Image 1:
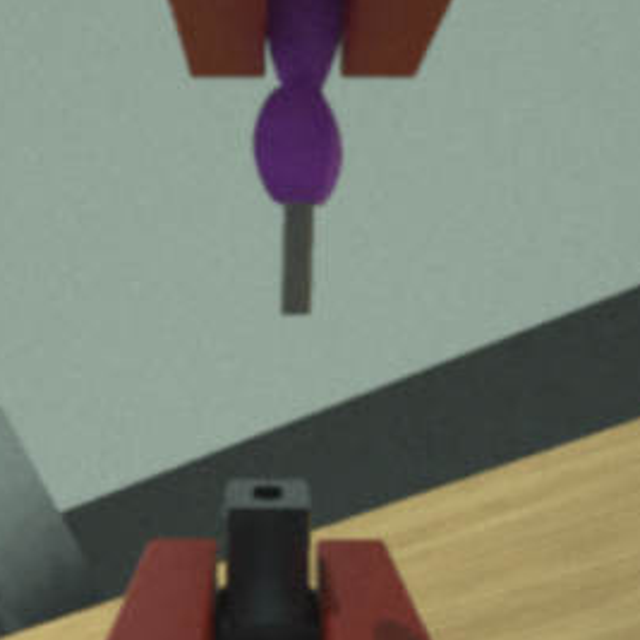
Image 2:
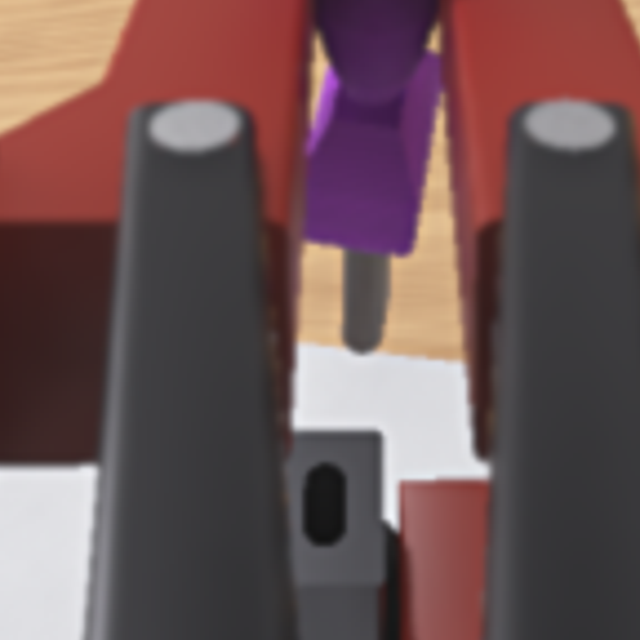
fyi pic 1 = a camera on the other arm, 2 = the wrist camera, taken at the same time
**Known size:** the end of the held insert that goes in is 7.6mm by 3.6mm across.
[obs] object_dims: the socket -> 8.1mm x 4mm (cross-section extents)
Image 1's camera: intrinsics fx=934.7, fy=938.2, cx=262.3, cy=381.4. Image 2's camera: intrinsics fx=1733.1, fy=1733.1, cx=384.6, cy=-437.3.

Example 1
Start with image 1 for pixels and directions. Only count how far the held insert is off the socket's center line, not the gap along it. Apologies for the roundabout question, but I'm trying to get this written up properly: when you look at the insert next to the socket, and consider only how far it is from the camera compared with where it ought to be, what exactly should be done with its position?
Move it closer to the camera
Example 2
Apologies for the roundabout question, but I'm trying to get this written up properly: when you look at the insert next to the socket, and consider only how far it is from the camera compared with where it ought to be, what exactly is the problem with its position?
It's too far from the camera
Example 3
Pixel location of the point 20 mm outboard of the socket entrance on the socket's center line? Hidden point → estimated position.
(267, 339)
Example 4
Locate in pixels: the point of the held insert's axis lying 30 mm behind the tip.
(302, 72)
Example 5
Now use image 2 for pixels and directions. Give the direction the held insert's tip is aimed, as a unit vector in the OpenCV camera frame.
[-0.03, 0.87, 0.49]
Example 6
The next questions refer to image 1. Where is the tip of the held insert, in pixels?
(296, 313)
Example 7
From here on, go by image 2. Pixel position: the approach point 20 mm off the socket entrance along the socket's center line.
(322, 357)
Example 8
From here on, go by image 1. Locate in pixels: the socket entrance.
(267, 492)
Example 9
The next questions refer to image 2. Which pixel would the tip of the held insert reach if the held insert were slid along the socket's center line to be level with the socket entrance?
(365, 488)
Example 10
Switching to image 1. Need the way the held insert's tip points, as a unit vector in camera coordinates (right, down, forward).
[-0.02, 0.99, 0.14]
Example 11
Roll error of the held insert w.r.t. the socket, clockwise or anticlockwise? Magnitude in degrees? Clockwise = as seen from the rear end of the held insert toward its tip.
Clockwise, 9.2°
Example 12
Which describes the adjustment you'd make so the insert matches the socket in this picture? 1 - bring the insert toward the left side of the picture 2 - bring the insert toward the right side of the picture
1
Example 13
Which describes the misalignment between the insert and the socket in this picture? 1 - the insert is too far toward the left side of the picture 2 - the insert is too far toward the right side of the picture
2
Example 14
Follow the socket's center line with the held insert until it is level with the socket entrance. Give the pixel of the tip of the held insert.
(295, 489)
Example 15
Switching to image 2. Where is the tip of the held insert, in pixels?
(365, 317)
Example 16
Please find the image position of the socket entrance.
(324, 504)
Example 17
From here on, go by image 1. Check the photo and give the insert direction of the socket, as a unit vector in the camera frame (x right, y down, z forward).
[0.00, 0.99, 0.13]
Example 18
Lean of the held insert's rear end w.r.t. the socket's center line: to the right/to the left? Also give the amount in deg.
Right, 1.2°
